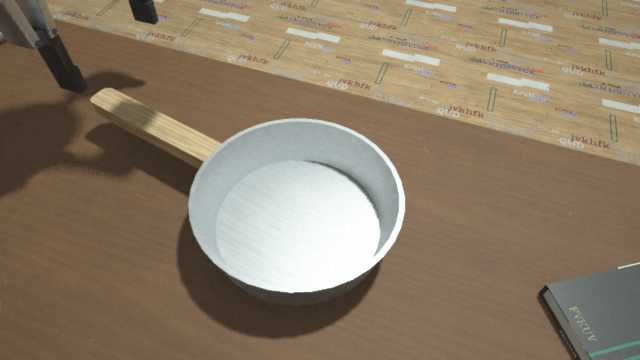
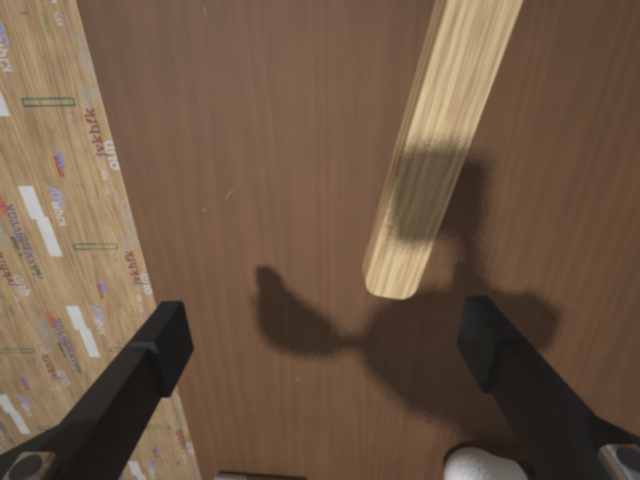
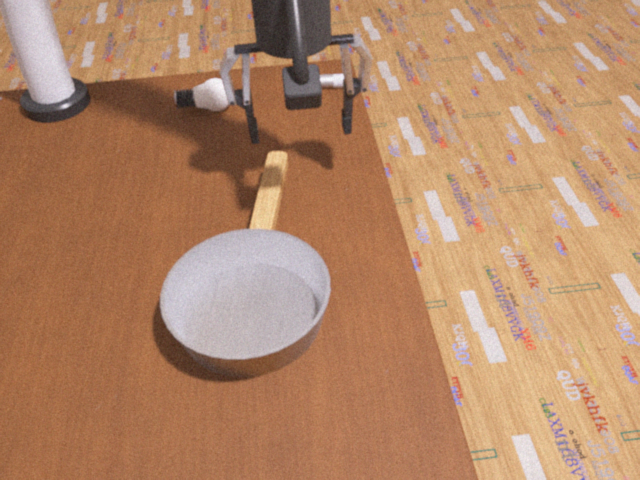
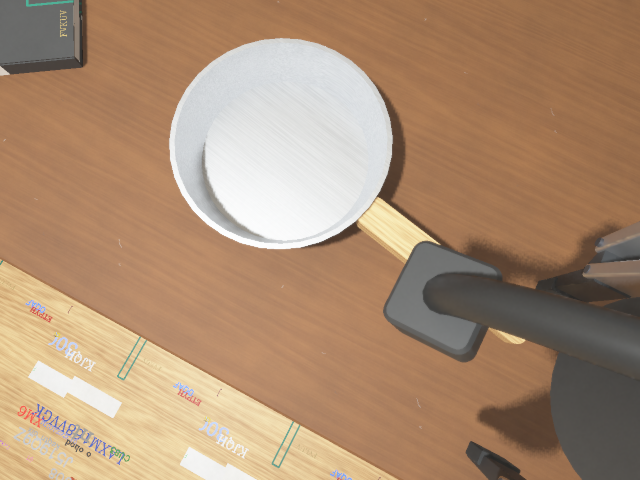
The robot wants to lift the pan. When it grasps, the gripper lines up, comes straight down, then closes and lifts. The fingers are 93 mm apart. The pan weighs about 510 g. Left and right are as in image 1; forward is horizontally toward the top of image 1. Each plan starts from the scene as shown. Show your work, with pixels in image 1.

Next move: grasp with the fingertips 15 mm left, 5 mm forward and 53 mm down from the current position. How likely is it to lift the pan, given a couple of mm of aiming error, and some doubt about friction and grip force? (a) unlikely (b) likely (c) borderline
Open fingertips: [86, 128] and [145, 67]
Their height above the table: 10 mm
Way in: clear.
The fingers overlap it by 27 mm from their tips.
They only catch its edge, so the first finger pushes it aside.
Answer: a

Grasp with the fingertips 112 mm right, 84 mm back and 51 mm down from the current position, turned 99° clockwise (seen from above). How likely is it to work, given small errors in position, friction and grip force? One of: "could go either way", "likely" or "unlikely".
Open fingertips: [196, 146] and [289, 189]
Their height above the table: 12 mm
Way in: a finger hits the pan at [175, 131].
Answer: unlikely
